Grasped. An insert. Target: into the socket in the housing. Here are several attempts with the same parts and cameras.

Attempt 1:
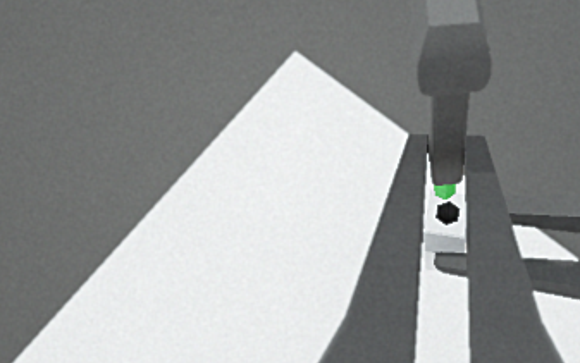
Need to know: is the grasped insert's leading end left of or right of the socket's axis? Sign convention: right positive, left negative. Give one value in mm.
-0.7
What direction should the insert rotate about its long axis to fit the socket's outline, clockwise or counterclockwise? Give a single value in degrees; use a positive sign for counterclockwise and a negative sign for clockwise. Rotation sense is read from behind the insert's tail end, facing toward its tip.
-15
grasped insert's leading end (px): (444, 189)
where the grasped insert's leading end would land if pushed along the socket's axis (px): (443, 230)
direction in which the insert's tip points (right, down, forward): [-0.01, 0.56, 0.83]

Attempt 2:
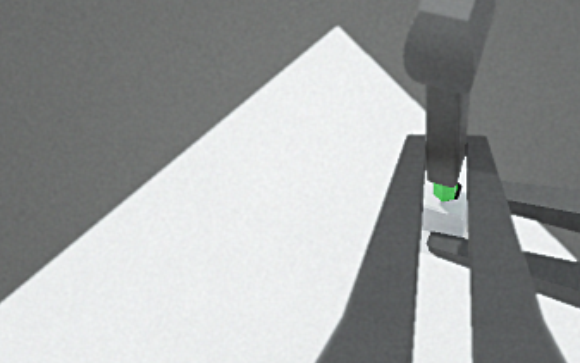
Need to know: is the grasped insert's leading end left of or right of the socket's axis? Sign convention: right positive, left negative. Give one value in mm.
-0.5
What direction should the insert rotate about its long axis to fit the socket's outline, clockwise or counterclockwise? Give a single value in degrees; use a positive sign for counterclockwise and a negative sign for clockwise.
-2
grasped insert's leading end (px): (445, 191)
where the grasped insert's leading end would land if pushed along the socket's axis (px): (444, 198)
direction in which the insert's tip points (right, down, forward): [-0.01, 0.58, 0.81]

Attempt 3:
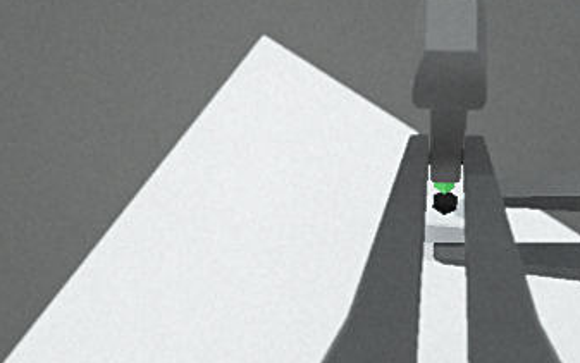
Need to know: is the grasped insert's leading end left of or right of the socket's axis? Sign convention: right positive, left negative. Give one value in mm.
-0.2
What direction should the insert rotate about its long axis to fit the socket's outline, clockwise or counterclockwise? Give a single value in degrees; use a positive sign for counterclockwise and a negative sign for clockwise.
-3
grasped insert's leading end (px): (444, 182)
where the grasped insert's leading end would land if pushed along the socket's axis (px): (444, 202)
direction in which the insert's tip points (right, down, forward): [-0.01, 0.49, 0.87]
